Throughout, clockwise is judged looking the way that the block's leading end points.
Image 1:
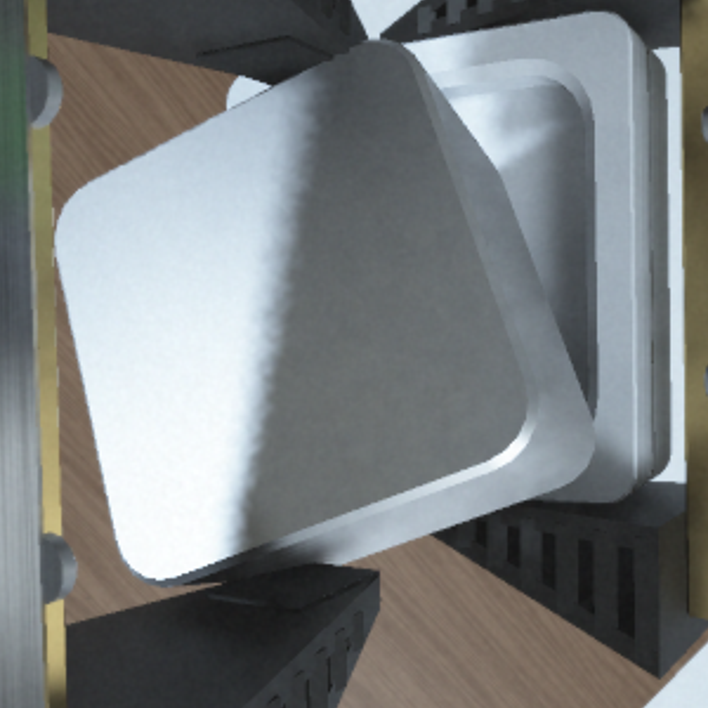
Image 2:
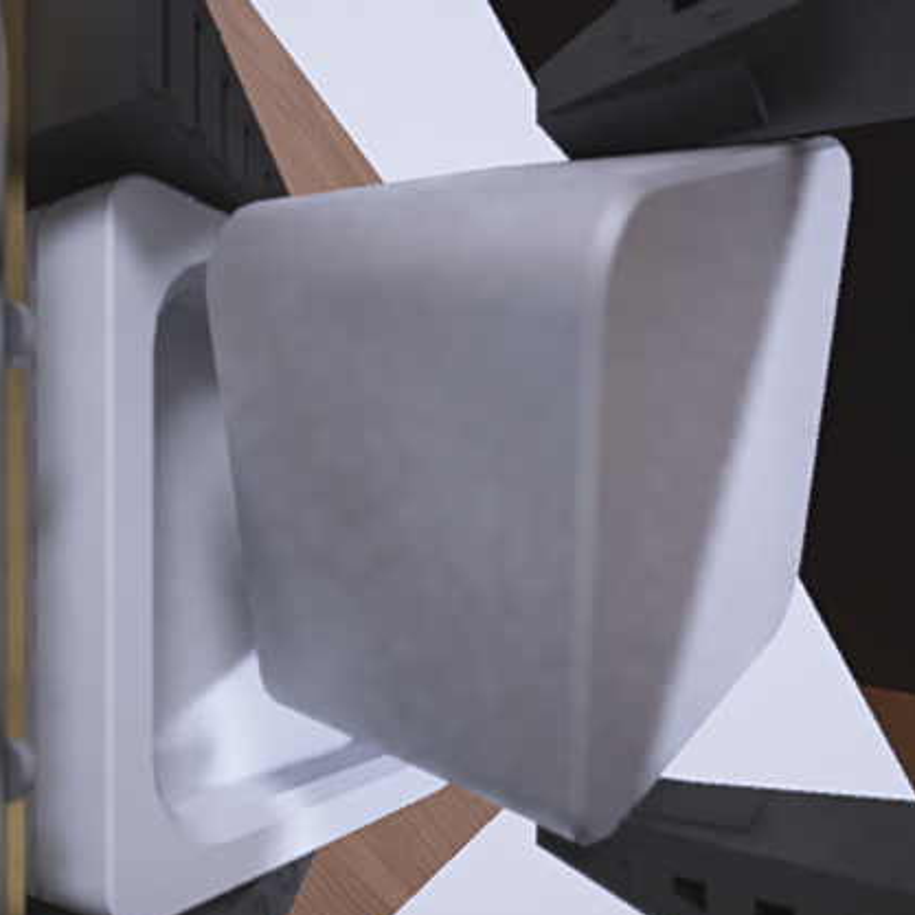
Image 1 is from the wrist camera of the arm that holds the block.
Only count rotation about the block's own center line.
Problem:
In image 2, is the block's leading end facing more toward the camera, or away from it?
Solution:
away
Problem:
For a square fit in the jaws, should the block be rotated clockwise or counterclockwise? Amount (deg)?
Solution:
clockwise, 21.6 degrees
